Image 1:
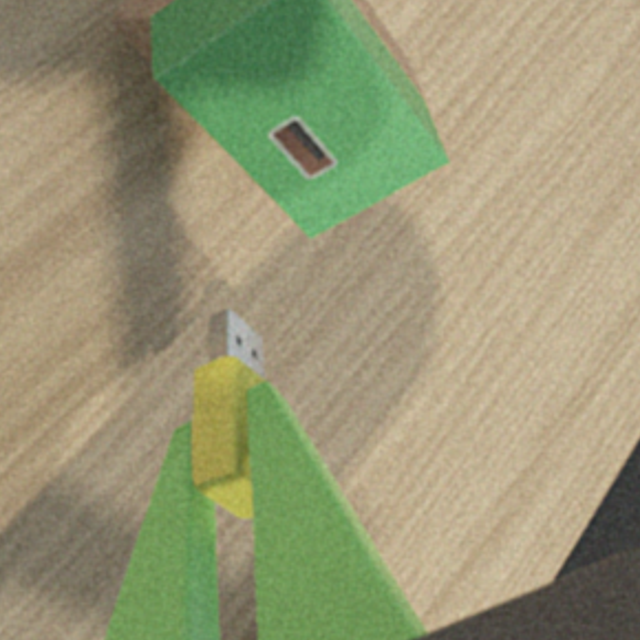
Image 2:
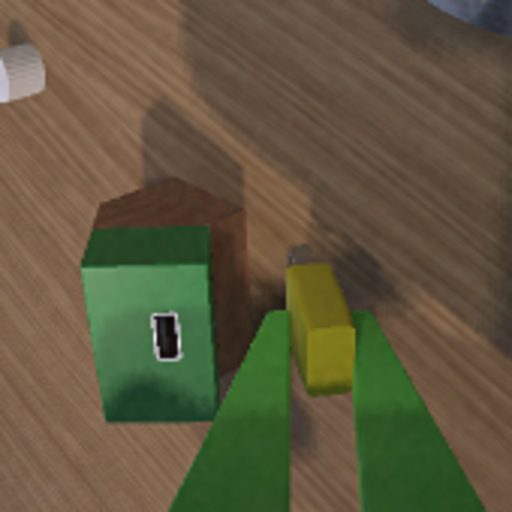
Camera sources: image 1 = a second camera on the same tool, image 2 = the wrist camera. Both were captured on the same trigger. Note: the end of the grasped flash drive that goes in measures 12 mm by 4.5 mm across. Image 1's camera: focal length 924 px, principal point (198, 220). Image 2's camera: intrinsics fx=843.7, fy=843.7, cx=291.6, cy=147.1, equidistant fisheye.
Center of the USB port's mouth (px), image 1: (303, 148)
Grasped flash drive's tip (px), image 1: (236, 326)
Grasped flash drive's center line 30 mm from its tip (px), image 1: (238, 471)
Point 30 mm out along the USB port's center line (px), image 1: (332, 276)
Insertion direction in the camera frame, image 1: [-0.06, -0.69, 0.73]
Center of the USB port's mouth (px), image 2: (166, 336)
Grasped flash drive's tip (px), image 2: (298, 268)
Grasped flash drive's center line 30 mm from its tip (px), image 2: (325, 348)
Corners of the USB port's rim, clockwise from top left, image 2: (153, 314), (175, 314), (179, 357), (158, 357)
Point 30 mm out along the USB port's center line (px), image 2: (157, 418)
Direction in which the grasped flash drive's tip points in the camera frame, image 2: [-0.16, -0.36, 0.92]
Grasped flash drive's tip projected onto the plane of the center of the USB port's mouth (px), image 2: (295, 250)
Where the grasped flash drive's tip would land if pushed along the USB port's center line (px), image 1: (232, 294)
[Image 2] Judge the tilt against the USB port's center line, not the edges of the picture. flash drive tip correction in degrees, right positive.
5.9
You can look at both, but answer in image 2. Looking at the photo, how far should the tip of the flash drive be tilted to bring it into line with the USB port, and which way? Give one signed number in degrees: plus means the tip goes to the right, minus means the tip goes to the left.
5.9°
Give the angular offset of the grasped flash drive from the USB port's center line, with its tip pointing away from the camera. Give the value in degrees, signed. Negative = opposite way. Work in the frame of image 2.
+0.7
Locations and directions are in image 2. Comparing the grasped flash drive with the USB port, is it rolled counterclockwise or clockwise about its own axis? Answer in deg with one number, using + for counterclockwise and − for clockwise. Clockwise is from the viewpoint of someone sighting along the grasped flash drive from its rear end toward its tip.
-0.7
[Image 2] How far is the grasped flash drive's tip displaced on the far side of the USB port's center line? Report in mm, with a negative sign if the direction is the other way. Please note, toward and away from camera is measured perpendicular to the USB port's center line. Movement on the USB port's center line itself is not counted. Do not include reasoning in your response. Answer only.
-23.9
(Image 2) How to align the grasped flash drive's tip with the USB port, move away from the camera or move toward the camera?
Away
